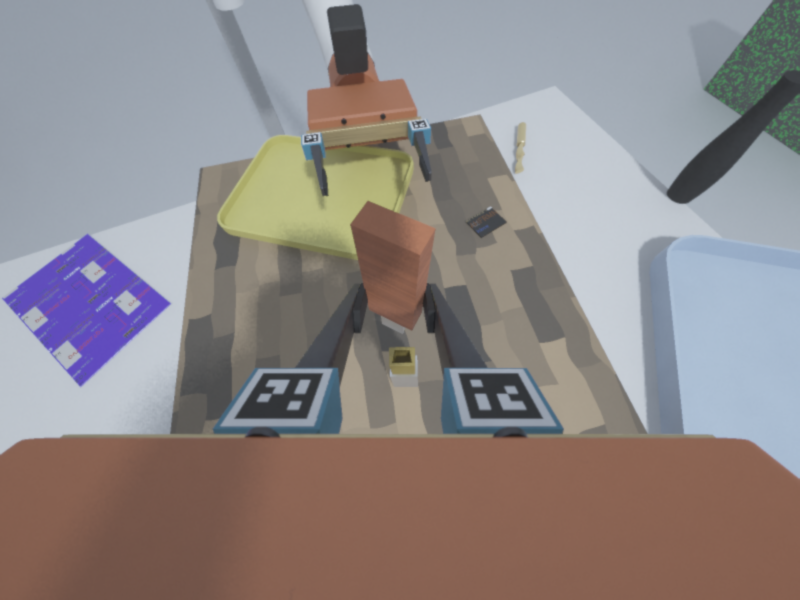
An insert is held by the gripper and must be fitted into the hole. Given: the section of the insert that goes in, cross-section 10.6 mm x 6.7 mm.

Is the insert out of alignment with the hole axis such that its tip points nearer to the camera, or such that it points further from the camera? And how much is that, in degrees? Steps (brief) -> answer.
Tip at [395, 324]
50 mm back along its center line: [394, 267]
If it were straight, that would be at [384, 265]
The difference has a component of 3.5 px nearer to the camera
At about 2.7 px/mm, that's 3.5 / 2.7 = 1.3 mm
Its rear end leans asin(1.3 / 50) = 1° that way, so its tip points further from the camera
Final answer: 1° further

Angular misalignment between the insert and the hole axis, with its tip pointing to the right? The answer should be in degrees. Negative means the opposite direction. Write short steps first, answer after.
Tip at [395, 324]
50 mm back along its center line: [394, 267]
If it were straight, that would be at [384, 265]
The difference has a component of 8.5 px to the right
At about 3.19 px/mm, that's 8.5 / 3.19 = 2.7 mm
Its rear end leans asin(2.7 / 50) = 3° that way, so its tip points to the left
Final answer: -3

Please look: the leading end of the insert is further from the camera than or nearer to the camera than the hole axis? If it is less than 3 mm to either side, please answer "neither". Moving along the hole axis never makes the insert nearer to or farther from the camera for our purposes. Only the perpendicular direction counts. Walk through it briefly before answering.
Tip at [395, 324], hole at [401, 356]
Gap along the axis ≈ 53.2 mm
Pushed straight in, it lands at [401, 356]
Its miss has a component of 0.0 px further from the camera
Scale that way ≈ 1.59 px/mm
Offset = 0.0 / 1.59 = 0.0 mm
Final answer: neither

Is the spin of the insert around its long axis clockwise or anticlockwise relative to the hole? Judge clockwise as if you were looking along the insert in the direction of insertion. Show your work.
Across its tip, its midline runs from [387, 320] to [404, 328]
Matched to the hole, that would run from [386, 324] to [405, 324]
So it's rolled about 28° clockwise
Final answer: clockwise
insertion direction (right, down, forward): [0.06, 0.44, 0.90]
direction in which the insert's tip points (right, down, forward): [0.00, 0.42, 0.91]
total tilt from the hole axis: 3°
